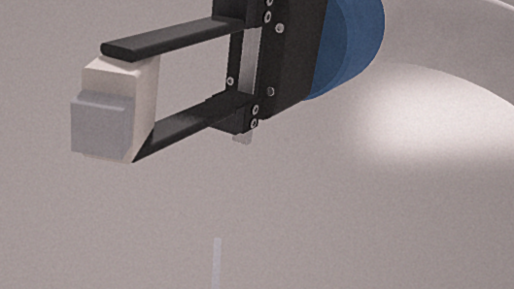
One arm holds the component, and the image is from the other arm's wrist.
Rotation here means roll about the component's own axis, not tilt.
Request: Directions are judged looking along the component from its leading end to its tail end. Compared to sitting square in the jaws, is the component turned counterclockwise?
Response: no
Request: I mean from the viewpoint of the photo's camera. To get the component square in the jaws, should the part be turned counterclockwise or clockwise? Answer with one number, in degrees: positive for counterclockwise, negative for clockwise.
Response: 4
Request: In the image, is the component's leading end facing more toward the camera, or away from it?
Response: toward
